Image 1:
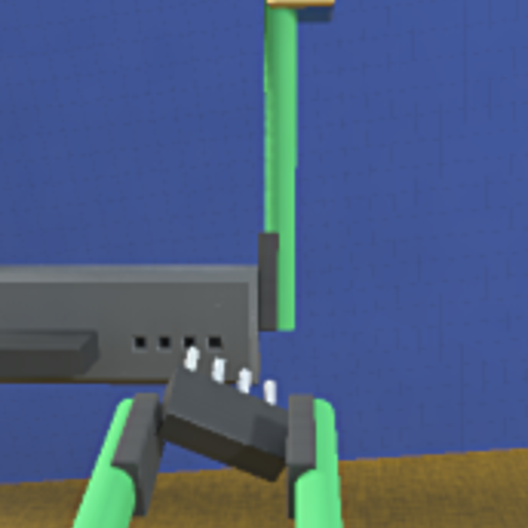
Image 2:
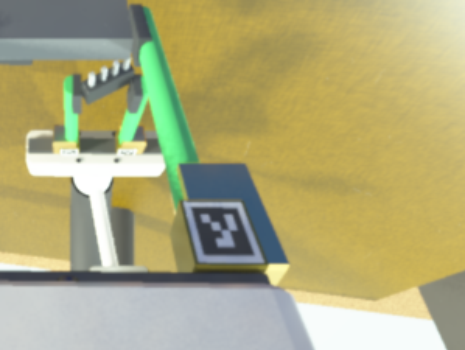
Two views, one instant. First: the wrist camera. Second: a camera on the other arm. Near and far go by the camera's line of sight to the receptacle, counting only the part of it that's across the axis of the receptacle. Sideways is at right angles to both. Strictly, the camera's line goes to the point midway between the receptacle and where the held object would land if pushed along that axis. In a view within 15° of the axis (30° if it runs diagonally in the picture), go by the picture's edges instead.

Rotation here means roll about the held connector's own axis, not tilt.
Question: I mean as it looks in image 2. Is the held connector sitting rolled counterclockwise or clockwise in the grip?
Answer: counterclockwise
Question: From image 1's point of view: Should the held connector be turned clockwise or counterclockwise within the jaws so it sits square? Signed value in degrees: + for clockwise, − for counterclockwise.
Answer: -27
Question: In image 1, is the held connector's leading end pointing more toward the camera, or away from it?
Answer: away
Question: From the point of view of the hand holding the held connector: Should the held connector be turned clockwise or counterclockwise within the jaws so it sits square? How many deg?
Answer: counterclockwise, 27 degrees
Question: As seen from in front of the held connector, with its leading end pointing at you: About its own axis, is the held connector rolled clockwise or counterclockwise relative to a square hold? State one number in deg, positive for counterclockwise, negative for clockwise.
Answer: +27
